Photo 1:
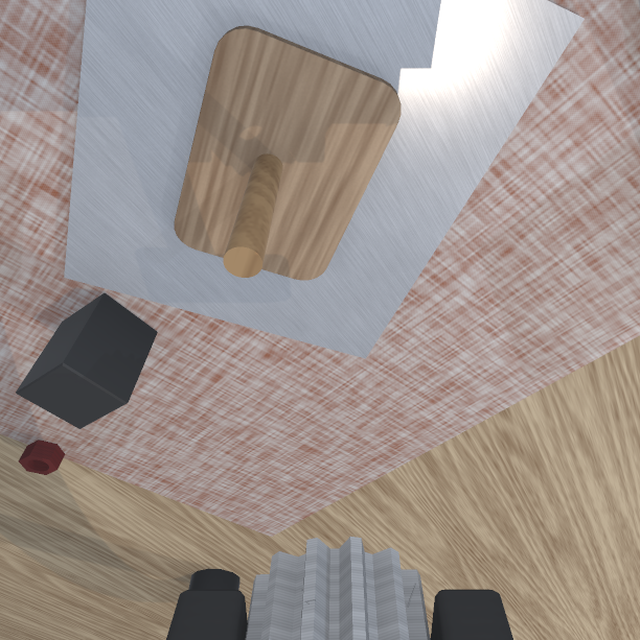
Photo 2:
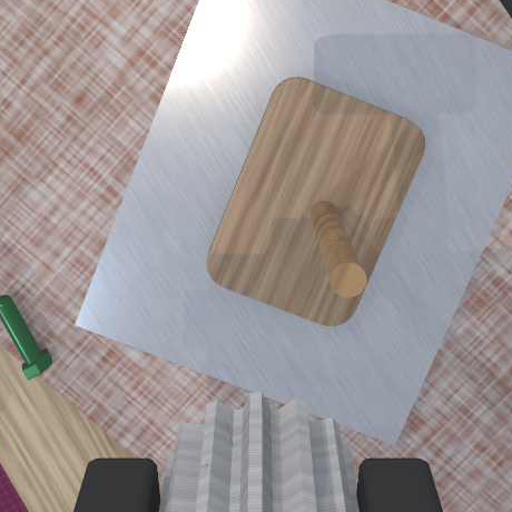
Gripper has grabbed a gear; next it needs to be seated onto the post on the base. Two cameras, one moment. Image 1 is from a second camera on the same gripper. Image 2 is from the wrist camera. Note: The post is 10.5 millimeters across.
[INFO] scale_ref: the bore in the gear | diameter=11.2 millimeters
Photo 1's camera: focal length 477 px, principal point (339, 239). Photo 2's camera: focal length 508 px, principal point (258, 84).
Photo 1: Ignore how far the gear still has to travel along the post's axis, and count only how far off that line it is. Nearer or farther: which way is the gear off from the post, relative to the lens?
Farther
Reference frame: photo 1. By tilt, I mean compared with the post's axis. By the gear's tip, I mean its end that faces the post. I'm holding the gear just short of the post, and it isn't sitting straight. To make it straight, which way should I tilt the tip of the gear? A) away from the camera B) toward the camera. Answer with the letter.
B
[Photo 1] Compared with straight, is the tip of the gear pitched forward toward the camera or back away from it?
The tip is pitched back away from the camera.
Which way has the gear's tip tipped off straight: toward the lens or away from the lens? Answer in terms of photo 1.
Away from the lens, by 13.7°.
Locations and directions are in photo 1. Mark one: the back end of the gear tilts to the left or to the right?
left
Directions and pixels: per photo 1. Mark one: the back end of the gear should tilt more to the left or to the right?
right
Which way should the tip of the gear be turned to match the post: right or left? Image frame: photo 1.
Left
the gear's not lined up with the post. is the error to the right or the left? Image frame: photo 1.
to the right
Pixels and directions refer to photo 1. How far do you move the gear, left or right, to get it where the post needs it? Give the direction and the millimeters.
26.5 mm left
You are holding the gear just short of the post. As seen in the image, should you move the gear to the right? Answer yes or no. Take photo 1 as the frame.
No
